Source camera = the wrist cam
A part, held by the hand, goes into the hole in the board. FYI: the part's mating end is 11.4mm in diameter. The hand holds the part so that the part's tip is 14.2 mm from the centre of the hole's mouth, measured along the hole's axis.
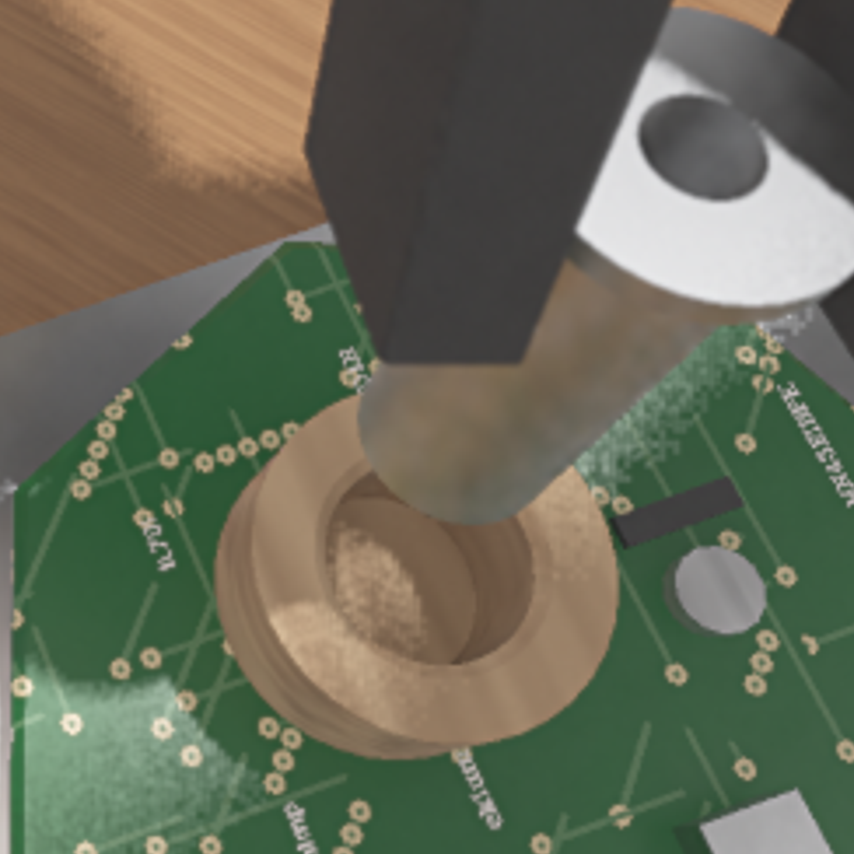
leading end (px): (453, 433)
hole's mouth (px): (433, 558)
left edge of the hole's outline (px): (329, 559)
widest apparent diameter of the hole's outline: 222 px
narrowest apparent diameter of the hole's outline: 193 px
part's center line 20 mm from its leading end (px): (585, 282)
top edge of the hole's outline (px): (418, 457)
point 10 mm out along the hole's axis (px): (480, 529)
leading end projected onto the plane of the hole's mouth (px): (391, 483)
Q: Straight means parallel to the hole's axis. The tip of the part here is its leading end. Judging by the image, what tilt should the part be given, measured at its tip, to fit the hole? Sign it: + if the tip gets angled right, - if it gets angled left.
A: 3°
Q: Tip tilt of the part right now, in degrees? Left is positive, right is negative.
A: +3°
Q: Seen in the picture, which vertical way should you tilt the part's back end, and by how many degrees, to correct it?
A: Down, 8°
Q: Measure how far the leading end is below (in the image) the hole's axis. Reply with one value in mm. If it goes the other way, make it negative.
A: -5.0
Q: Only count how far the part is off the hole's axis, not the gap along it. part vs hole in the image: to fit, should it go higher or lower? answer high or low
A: low
